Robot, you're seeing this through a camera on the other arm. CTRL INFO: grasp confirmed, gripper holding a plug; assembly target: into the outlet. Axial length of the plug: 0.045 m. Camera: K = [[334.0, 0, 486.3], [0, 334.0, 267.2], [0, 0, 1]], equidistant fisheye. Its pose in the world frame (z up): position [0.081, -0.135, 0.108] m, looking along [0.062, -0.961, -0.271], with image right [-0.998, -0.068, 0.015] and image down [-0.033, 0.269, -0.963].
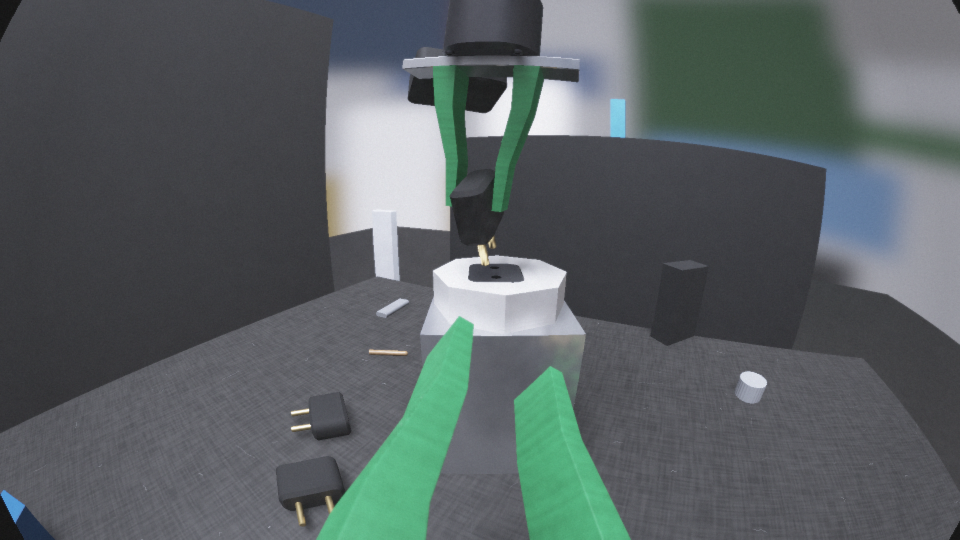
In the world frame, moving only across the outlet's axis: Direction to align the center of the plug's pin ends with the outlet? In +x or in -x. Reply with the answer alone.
-x
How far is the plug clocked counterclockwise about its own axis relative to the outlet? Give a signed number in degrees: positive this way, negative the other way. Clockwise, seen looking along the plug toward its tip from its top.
-16
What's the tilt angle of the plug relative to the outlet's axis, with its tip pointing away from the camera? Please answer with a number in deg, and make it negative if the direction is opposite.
15
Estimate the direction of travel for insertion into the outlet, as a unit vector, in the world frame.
[0.00, 0.00, -1.00]
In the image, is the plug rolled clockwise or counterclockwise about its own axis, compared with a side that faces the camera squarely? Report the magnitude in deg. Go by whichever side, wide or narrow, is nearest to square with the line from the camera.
clockwise, 18 deg
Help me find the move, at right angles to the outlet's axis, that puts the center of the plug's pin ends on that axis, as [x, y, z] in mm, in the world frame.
[-3.6, 1.0, 0.0]
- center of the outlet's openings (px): [495, 272]
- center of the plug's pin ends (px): [489, 255]
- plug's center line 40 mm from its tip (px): [475, 188]
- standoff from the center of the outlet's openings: 9 mm
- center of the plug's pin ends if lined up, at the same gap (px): [495, 256]
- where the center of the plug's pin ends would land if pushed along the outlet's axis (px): [489, 271]
